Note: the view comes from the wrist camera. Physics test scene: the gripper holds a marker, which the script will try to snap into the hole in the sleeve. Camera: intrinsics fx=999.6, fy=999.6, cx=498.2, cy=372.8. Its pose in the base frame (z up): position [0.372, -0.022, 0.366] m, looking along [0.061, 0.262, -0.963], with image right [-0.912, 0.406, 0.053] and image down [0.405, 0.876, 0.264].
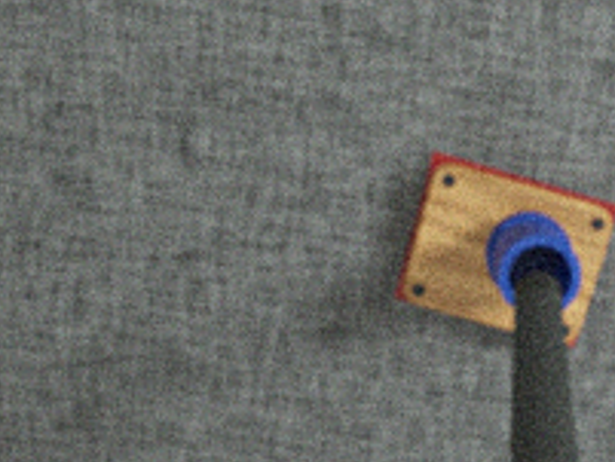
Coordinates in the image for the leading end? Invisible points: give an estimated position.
(537, 294)
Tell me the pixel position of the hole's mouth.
(540, 277)
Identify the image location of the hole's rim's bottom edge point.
(539, 309)
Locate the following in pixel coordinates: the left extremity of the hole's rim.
(507, 277)
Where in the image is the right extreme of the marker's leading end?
(557, 294)
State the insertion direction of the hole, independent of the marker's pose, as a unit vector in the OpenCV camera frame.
[-0.05, -0.26, 0.96]
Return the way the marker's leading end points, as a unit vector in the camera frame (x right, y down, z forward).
[0.02, -0.45, 0.89]
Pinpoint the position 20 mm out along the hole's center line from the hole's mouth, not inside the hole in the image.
(546, 289)
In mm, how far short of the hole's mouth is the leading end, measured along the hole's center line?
Can't tell exactly from nearly end-on: roughly 17 to 49 mm. A look from the side would settle it.
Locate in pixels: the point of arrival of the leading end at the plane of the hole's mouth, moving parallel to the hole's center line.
(525, 270)
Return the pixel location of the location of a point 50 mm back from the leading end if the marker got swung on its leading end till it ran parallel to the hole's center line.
(557, 336)
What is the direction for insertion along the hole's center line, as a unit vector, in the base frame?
[0.00, 0.00, -1.00]
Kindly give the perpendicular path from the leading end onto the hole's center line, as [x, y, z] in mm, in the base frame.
[-3.2, 3.7, 0.0]
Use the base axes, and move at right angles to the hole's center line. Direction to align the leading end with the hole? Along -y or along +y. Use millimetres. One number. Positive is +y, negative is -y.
3.7
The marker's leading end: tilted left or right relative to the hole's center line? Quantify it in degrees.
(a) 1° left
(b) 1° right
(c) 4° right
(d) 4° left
c
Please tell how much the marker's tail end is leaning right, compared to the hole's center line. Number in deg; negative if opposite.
-4
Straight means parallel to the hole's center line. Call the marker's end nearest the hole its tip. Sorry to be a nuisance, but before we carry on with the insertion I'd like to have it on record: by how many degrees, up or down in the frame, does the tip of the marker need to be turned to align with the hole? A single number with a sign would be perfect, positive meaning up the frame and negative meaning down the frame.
-11°
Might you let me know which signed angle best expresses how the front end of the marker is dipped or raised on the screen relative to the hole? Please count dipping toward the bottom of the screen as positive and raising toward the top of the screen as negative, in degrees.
-11°
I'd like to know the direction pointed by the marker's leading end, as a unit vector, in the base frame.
[-0.14, -0.15, -0.98]
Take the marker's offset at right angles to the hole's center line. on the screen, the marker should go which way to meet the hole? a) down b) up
a
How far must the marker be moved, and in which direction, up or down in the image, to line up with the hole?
2.1 mm down
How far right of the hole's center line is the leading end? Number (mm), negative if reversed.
-4.4
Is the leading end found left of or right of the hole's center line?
Left
